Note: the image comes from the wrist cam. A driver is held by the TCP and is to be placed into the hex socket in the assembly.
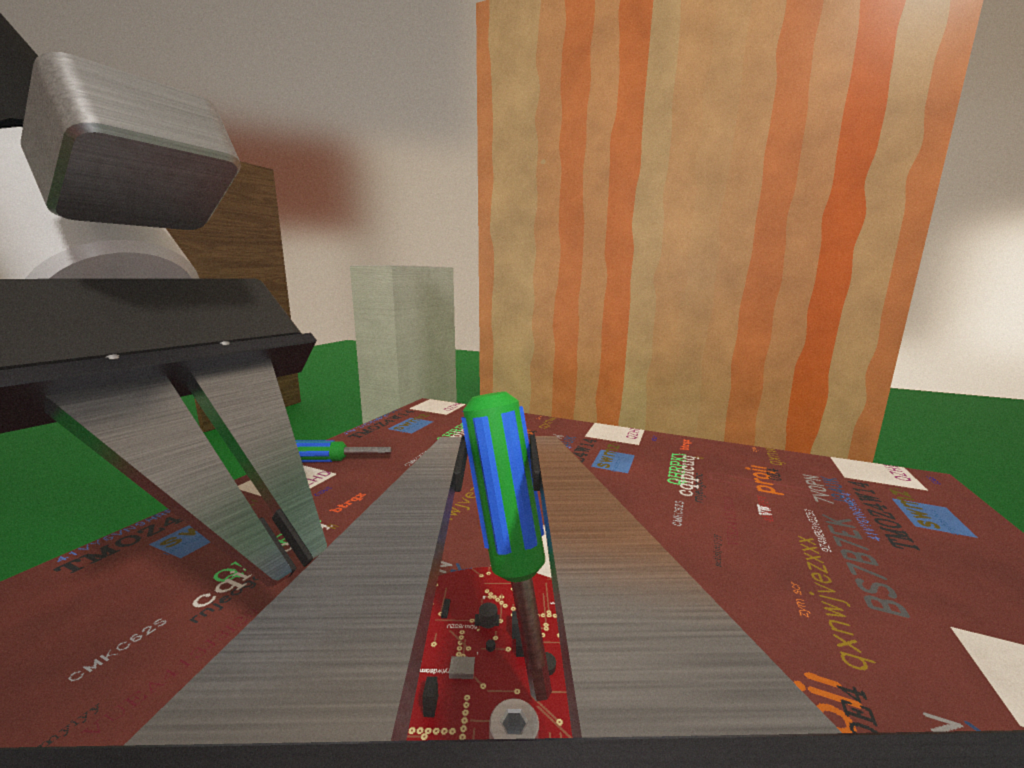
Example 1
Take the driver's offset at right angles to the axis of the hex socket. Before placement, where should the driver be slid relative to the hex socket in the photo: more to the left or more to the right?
It should be slid more to the left.
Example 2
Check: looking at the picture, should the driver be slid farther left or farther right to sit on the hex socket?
Farther left
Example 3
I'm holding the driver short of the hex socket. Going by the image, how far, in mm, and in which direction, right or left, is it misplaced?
7.8 mm, right
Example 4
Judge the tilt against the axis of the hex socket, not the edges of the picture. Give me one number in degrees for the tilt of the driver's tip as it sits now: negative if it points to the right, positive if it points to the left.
-11°
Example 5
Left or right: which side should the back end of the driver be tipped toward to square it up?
Right
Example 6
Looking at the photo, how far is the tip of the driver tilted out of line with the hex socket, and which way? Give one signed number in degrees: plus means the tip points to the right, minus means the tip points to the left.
11°
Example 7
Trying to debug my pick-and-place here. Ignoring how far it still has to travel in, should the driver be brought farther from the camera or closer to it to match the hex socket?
Closer
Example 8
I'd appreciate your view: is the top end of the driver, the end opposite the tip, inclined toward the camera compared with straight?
No
